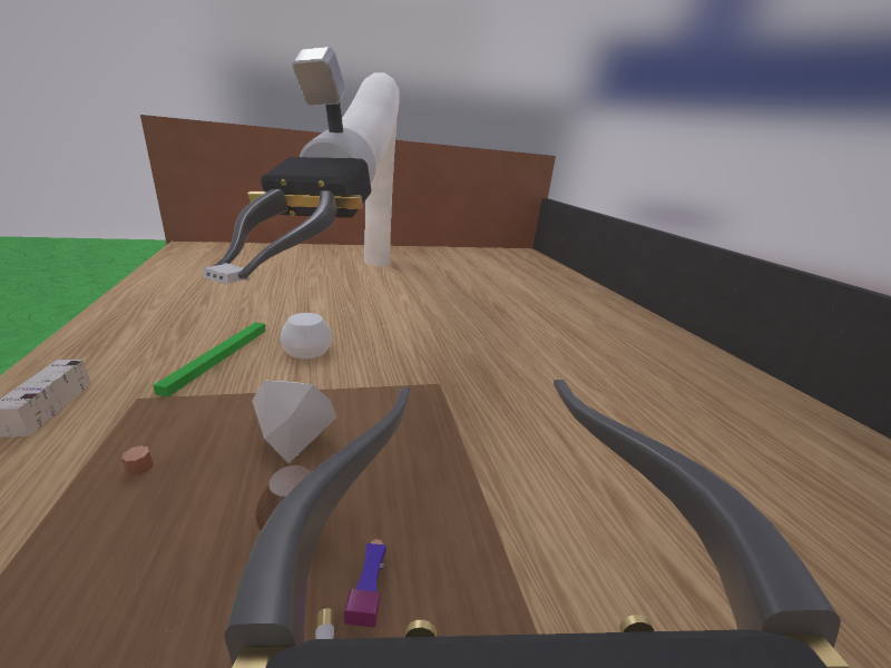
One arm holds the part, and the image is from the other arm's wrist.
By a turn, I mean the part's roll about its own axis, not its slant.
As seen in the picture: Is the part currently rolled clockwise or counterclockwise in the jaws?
clockwise
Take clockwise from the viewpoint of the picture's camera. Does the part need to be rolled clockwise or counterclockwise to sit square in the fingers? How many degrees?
12° counterclockwise
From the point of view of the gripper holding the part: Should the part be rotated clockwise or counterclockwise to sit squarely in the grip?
clockwise
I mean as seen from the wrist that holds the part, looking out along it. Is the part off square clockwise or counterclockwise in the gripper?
counterclockwise
